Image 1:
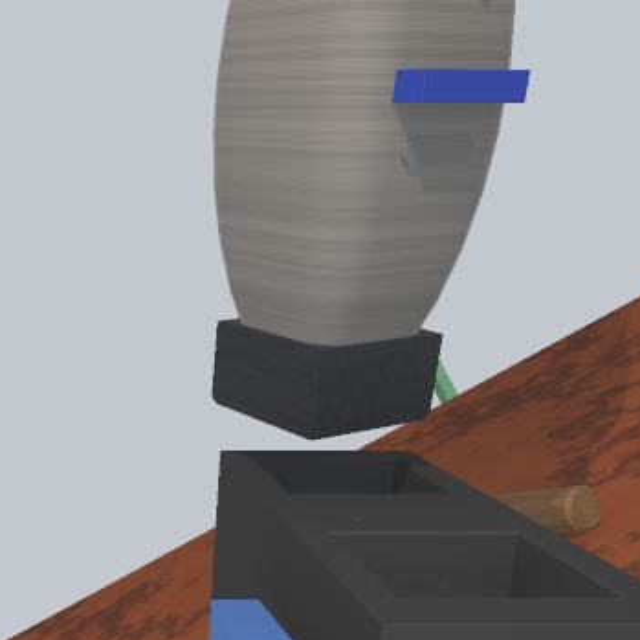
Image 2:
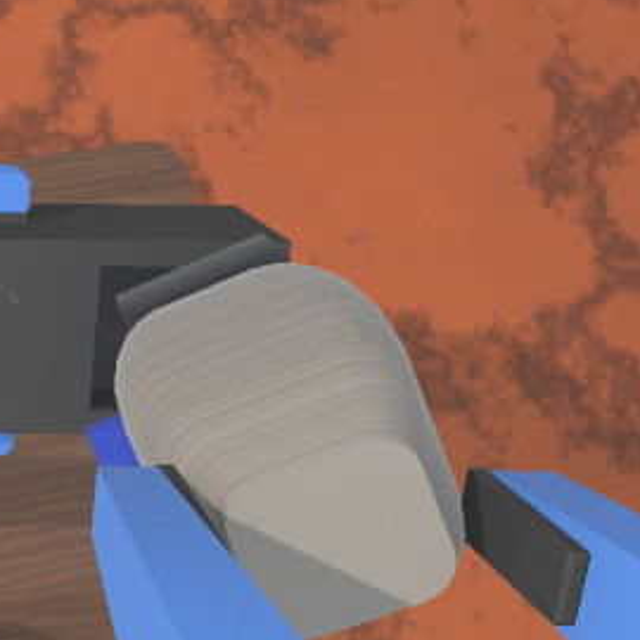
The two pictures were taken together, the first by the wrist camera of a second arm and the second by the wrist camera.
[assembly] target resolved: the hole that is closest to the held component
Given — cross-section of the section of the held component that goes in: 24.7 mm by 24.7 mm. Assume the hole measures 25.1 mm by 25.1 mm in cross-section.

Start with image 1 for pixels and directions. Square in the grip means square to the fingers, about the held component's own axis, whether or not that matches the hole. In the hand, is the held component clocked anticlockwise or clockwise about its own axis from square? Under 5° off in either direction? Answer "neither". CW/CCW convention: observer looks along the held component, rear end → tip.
Anticlockwise
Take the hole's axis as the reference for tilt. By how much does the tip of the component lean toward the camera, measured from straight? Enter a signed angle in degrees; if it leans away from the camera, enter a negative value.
-6°
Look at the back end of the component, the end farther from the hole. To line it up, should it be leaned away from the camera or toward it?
Away
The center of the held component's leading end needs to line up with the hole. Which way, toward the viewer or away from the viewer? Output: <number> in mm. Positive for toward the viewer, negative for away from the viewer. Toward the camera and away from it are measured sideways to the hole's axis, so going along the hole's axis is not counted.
2.8
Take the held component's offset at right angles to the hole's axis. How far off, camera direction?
2.8 mm too far from the camera.
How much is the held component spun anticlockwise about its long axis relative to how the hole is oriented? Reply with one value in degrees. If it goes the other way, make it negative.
27
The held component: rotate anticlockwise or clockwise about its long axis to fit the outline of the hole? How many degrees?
Clockwise, 27°
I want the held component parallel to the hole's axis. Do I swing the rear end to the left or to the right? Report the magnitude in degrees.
Left, 2°
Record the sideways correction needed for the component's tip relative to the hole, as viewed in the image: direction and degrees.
Right, 2°
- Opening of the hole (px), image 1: [347, 473]
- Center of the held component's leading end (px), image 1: [316, 411]
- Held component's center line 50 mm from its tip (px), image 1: [356, 80]
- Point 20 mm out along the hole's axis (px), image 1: [359, 351]
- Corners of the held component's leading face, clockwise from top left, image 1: [216, 403], [321, 387], [422, 420], [311, 440]
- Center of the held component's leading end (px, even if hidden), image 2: [214, 330]
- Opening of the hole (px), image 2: [171, 341]
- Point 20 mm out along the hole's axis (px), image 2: [201, 377]
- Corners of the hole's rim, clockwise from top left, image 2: [103, 268], [253, 270], [235, 411], [91, 409]
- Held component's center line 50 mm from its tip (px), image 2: [276, 434]
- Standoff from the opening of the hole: 9.6 mm
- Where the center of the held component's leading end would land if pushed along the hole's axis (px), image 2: [199, 315]
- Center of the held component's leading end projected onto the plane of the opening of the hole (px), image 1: [311, 467]
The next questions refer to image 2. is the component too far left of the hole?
no
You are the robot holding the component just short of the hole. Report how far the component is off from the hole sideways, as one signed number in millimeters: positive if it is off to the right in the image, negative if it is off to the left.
+4.4 mm
